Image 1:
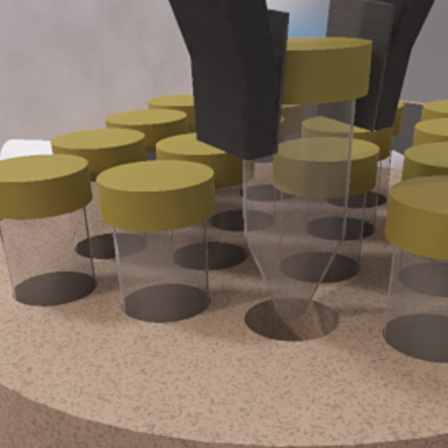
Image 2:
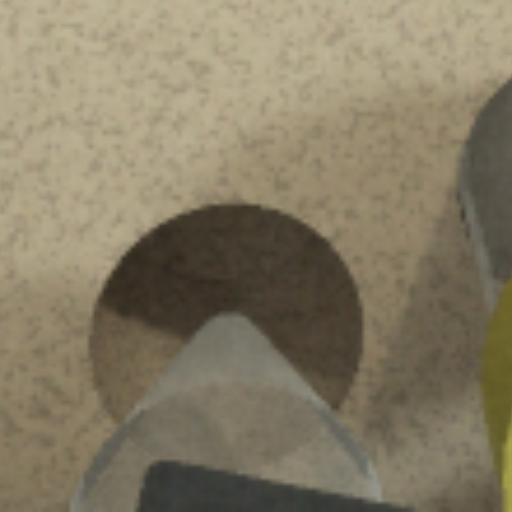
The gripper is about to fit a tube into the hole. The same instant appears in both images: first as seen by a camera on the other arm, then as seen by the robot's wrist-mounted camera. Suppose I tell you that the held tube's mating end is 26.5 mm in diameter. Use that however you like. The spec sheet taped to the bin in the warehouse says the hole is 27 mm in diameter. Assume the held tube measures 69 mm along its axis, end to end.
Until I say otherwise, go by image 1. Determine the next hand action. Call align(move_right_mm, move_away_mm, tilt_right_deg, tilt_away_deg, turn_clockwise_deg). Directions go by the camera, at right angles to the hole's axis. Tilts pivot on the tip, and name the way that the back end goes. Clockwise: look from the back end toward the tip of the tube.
align(0.0, 0.0, 0, 0, 0)
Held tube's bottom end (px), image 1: [291, 314]
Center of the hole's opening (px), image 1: [291, 318]
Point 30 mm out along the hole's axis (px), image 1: [294, 215]
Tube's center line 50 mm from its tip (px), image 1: [297, 130]
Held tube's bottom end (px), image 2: [227, 347]
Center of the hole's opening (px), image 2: [227, 338]
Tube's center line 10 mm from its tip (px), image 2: [227, 420]
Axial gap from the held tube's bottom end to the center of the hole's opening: 1.2 mm
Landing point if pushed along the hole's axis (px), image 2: [227, 338]
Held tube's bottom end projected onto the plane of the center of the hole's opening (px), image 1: [291, 318]

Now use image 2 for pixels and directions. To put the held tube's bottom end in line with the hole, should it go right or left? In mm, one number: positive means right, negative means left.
0.0

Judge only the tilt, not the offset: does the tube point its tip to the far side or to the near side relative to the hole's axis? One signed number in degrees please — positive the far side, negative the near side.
0
